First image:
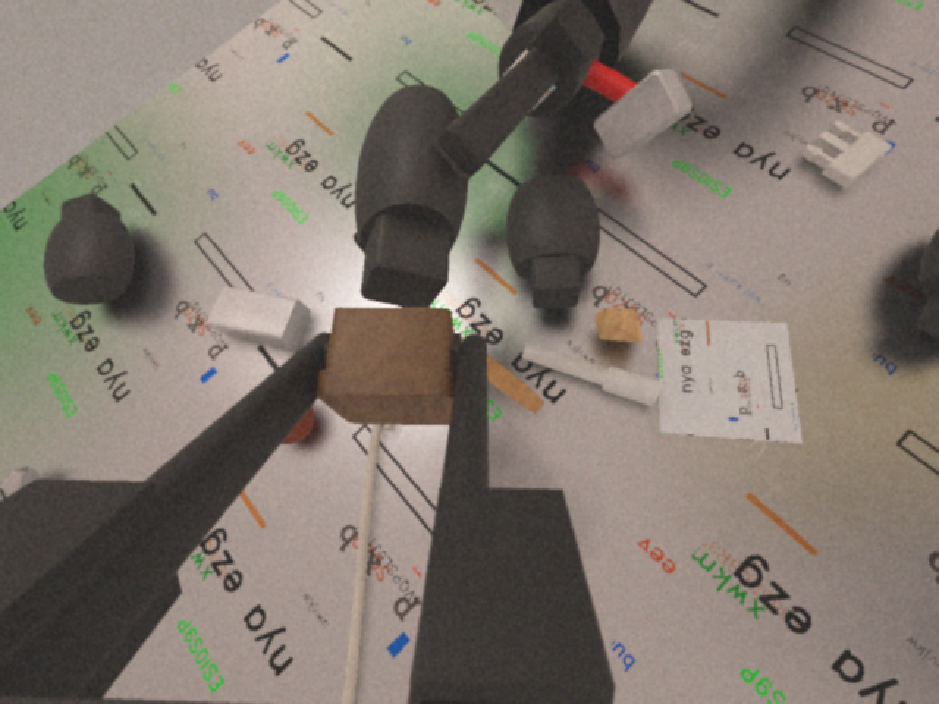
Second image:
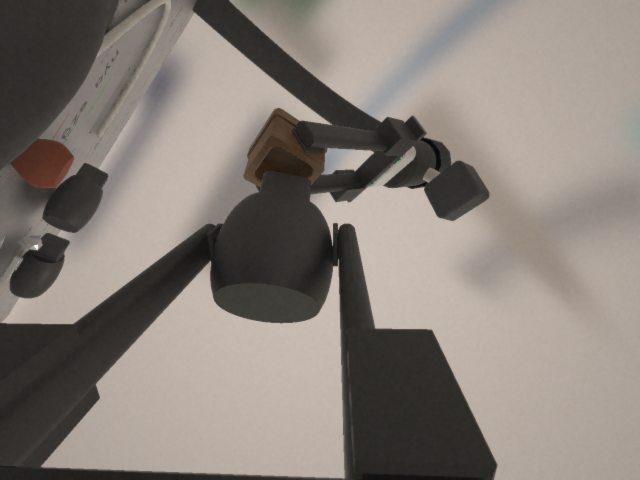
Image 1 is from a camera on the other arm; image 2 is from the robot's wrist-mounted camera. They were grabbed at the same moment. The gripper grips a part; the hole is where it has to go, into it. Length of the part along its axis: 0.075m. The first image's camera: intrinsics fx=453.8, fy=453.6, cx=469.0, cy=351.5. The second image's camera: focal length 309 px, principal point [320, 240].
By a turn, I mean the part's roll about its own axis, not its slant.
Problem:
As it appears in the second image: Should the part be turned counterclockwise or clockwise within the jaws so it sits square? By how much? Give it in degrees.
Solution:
counterclockwise, 14°
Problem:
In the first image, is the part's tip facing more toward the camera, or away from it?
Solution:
toward
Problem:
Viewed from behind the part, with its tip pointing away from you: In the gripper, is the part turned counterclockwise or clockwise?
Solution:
clockwise
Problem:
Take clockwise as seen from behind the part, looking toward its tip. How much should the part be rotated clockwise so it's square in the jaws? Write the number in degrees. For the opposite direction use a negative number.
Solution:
-14
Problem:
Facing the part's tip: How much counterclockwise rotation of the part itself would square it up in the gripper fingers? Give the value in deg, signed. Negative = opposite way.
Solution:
-14
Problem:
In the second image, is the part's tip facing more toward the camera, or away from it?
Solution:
away
